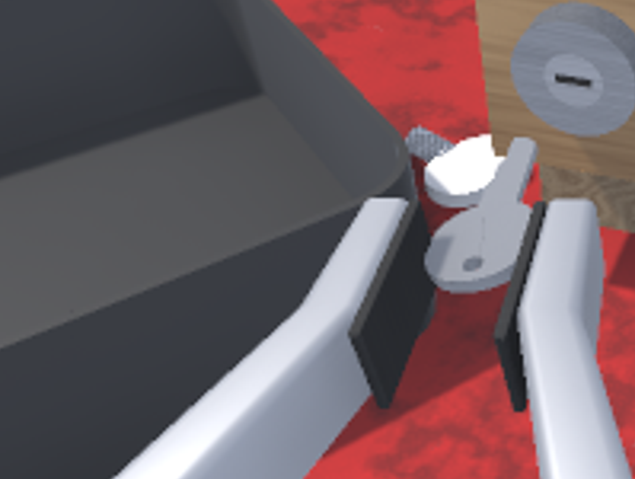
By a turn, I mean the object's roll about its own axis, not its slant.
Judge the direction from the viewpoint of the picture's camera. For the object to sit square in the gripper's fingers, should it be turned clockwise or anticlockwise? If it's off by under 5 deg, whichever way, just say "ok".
Clockwise

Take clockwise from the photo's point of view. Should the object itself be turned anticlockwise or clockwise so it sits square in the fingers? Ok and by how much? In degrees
Clockwise, 10 deg

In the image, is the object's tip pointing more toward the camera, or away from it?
Away
